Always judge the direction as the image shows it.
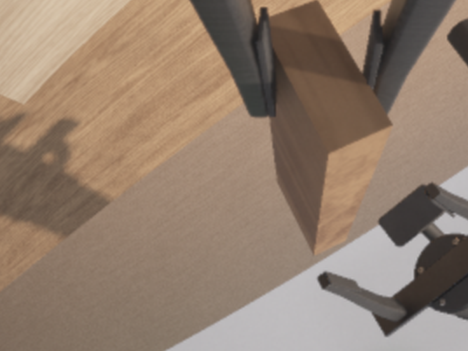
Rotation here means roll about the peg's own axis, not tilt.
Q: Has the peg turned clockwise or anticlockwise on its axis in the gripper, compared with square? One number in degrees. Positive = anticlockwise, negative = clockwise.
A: 27

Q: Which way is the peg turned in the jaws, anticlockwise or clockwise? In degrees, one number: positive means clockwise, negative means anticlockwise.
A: -27

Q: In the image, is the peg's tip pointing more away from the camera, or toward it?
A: Away
